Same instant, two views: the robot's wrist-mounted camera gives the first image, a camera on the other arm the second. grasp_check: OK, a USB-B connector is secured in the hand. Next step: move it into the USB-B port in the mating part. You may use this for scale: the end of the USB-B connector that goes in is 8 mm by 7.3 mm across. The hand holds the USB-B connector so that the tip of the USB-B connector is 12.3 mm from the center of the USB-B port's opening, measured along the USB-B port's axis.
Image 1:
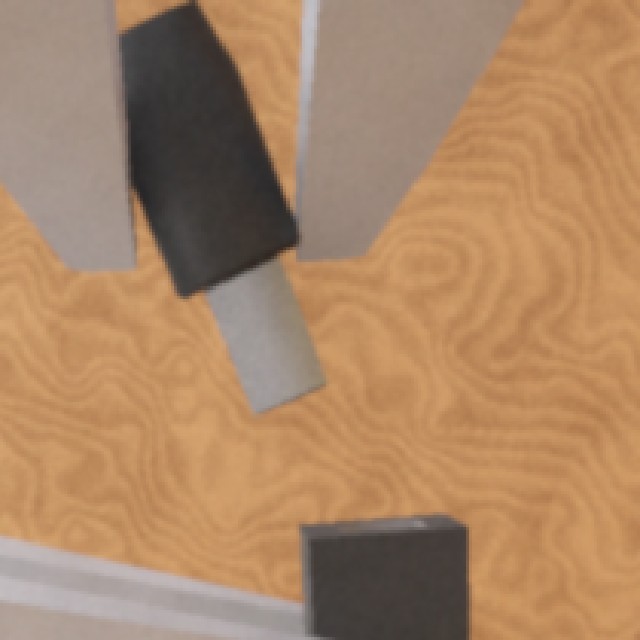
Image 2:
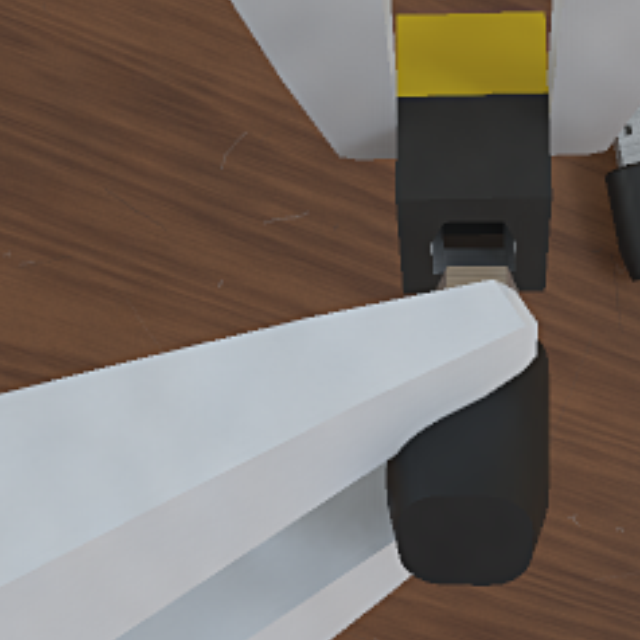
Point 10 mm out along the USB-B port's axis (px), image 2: x=475, y=329

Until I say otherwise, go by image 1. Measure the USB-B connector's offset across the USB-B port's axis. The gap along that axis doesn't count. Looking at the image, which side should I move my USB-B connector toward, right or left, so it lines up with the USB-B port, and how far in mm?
Right, 8.0 mm

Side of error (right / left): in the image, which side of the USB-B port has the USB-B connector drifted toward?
Left

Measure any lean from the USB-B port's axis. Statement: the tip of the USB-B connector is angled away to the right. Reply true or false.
true
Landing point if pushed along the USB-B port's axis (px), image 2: x=475, y=193
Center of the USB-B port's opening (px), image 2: x=473, y=248
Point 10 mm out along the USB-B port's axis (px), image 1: x=375, y=417
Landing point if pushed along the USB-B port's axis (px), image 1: x=296, y=532

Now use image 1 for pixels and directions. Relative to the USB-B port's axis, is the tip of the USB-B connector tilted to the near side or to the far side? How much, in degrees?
Far side, 4°

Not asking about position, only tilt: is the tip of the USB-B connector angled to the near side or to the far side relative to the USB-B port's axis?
Far side
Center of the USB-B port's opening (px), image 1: x=379, y=525
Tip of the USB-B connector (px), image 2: x=477, y=298
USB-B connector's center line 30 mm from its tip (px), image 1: x=160, y=69
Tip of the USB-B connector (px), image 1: x=289, y=399

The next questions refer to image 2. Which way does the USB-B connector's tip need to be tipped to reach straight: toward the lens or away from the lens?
Toward the lens, by 19°.

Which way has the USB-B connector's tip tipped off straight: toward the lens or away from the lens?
Away from the lens, by 19°.
